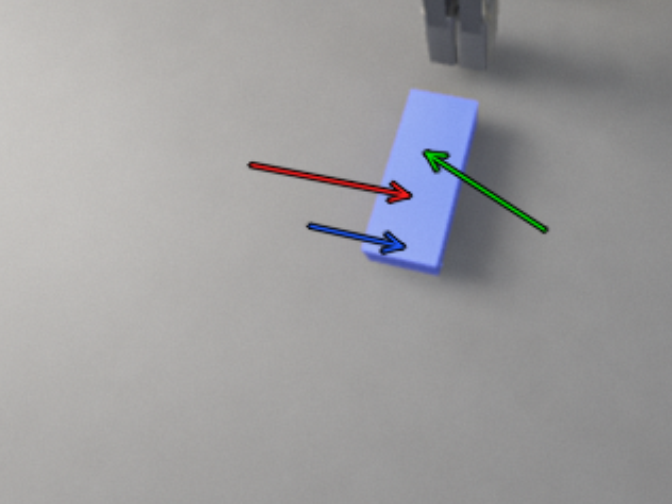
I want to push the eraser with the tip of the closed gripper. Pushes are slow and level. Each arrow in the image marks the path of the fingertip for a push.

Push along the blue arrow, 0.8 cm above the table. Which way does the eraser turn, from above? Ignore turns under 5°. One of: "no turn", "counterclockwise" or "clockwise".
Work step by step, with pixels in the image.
The push goes from (310, 226) to (401, 246).
In the image, it goes mostly right.
The center of mass is at (424, 179).
The push's line passes below the center of mass.
Pushing right, below the center of mass, turns it counterclockwise.
Answer: counterclockwise
